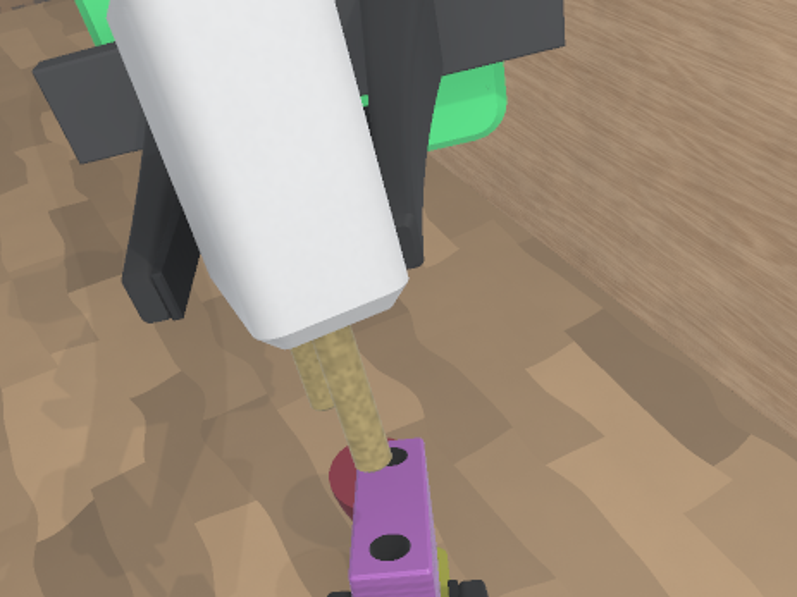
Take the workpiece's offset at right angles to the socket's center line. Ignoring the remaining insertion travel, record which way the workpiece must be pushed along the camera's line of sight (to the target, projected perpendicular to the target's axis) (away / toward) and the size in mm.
Toward, 5.0 mm
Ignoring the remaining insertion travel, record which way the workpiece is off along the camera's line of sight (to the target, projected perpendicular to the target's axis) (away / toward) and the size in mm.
Away, 5.0 mm
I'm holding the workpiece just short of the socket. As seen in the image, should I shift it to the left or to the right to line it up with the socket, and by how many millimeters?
To the right, 3.7 mm
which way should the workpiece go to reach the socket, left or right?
right
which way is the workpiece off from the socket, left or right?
left
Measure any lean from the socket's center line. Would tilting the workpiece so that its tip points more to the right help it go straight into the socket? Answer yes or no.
no
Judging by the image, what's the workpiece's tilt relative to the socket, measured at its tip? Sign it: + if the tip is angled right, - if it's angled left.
8°
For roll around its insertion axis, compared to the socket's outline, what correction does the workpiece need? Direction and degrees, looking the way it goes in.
Clockwise 22°
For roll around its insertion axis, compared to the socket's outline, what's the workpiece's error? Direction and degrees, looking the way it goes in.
Counterclockwise 22°
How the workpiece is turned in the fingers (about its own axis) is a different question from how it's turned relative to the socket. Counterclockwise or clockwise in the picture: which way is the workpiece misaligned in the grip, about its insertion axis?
counterclockwise
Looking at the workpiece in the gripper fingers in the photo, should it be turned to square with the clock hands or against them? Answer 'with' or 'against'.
with
